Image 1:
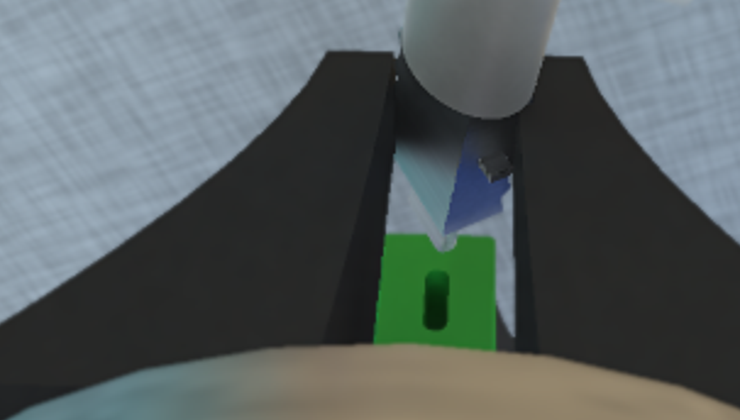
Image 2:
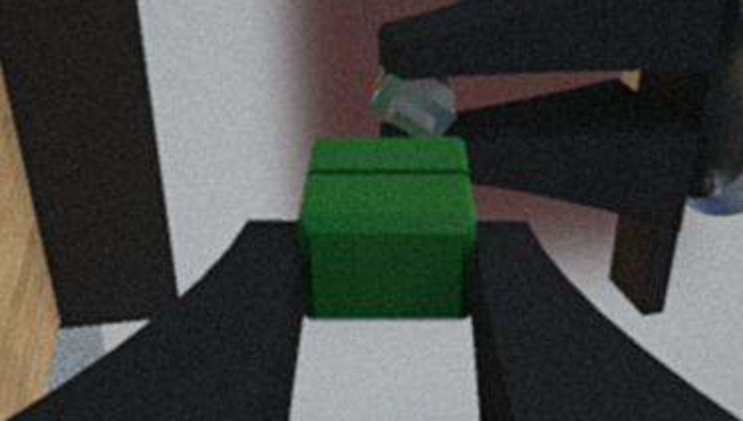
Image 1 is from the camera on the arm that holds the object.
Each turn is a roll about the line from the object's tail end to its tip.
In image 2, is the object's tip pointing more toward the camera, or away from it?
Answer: Toward
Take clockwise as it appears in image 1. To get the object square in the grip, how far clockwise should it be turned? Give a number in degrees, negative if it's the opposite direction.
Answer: 31
